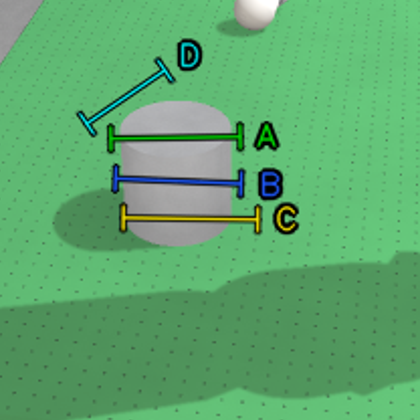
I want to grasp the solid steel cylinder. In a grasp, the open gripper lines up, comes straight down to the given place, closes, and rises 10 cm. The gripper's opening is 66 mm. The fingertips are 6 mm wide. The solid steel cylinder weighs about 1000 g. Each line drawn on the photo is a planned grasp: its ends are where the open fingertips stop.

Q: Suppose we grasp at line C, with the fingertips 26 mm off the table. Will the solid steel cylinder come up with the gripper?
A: No.
